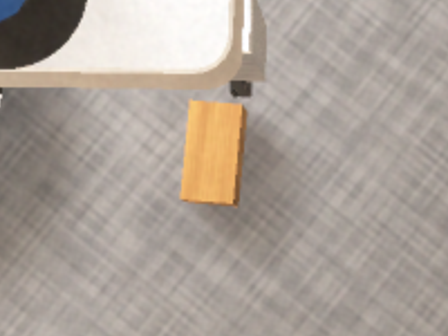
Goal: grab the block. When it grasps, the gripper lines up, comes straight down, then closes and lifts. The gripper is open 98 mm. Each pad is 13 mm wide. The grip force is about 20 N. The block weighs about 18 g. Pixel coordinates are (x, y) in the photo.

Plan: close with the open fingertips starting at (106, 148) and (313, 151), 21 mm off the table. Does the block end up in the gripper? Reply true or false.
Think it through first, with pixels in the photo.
Way in: clear.
The fingers overlap it by 4 mm from their tips.
Width at the pads: 25 mm
Once gripped, the pads press on it head-on.
Weight: about 18 g
Center of mass: (214, 154), 1 mm horizontally from the middle of where it's gripped
The pads can hold that.
Answer: true
